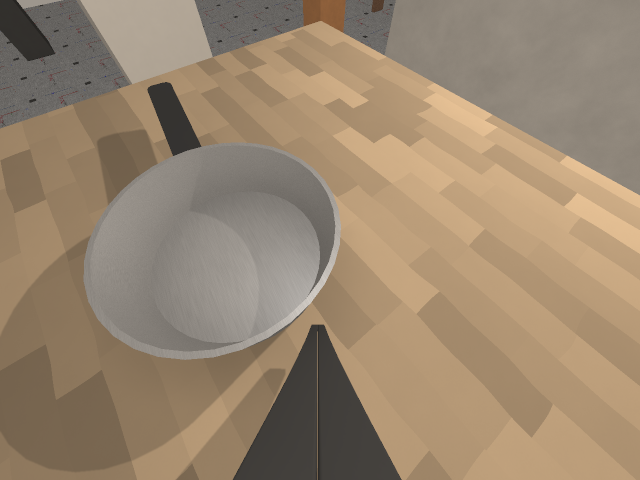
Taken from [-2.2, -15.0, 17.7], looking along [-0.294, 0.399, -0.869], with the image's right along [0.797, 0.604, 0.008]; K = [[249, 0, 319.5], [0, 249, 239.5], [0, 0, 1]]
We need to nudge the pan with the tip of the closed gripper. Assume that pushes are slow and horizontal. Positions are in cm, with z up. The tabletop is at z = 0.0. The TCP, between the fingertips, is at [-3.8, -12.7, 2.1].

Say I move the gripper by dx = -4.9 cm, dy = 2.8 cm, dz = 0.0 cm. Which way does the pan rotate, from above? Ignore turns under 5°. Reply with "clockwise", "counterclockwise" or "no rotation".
counterclockwise
